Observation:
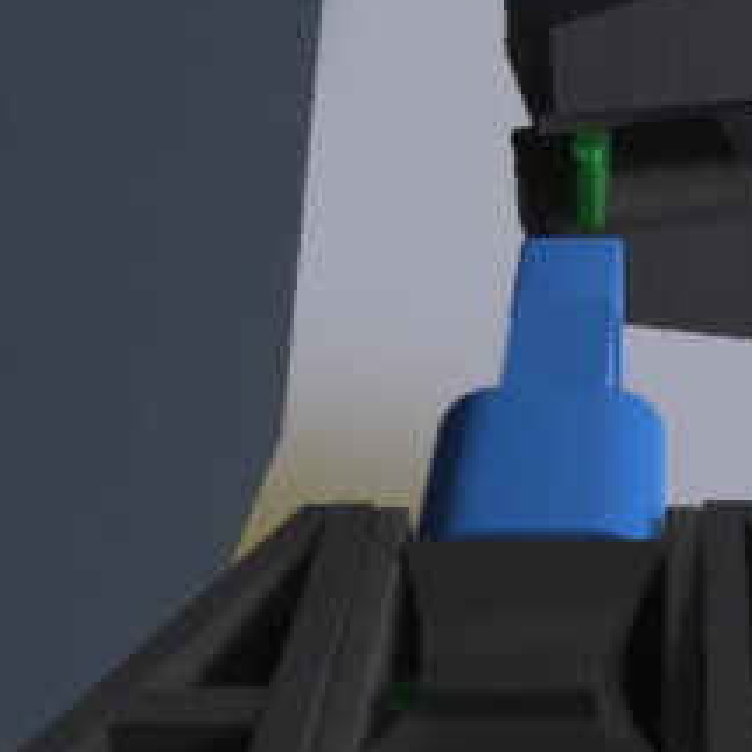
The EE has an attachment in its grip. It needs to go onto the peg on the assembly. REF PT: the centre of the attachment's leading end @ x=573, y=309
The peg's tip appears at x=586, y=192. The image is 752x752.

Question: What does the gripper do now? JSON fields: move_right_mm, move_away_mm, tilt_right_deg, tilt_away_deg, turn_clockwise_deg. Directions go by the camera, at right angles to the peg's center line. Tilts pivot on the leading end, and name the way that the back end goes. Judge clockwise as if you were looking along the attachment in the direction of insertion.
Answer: {"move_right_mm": 0.0, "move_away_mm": 0.0, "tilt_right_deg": 0, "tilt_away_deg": 0, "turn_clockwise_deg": 0}
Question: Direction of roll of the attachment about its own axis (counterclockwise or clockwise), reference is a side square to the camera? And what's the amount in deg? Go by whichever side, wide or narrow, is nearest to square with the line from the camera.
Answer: 7° counterclockwise
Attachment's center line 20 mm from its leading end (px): x=551, y=506
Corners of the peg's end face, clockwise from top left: x=573, y=154, x=598, y=154, x=599, y=229, x=574, y=229
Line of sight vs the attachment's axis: 32°
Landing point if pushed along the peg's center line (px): x=586, y=192
